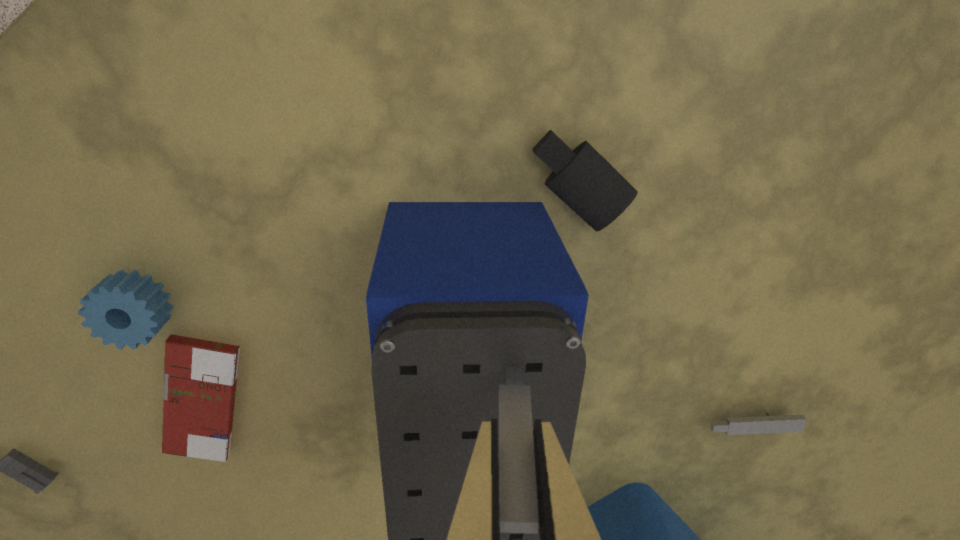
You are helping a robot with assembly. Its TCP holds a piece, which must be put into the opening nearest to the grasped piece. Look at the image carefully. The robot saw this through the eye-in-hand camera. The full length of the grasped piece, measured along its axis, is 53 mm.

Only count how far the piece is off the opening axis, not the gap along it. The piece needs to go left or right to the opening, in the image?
Right

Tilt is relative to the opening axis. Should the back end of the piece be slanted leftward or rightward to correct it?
It should be slanted rightward.

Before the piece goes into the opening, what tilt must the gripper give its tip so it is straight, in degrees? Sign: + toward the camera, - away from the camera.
+2°

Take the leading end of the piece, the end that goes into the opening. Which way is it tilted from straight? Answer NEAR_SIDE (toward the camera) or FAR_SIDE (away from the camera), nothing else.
FAR_SIDE

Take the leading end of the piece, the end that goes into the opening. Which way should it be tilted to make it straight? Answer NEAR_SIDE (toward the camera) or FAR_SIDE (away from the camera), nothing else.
NEAR_SIDE
